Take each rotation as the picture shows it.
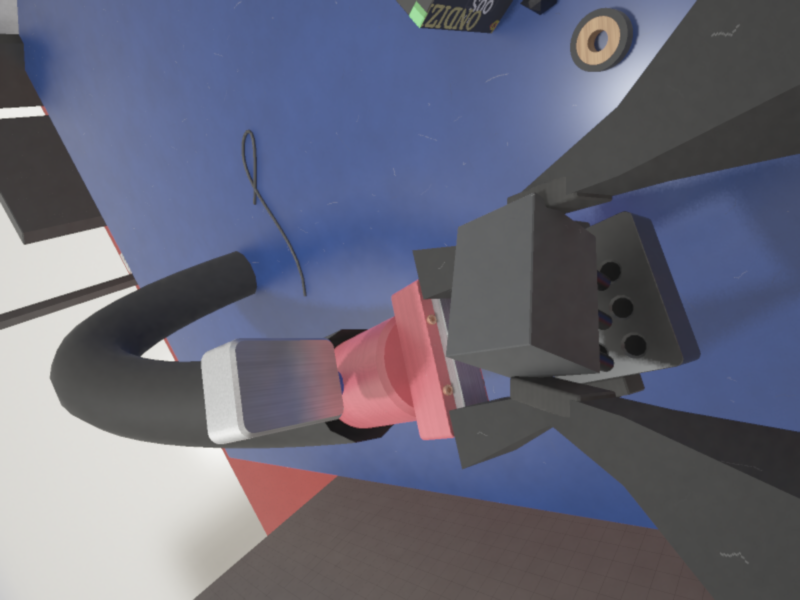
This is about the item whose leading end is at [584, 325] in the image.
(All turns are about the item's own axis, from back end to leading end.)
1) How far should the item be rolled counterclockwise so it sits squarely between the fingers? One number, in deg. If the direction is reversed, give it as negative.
-11
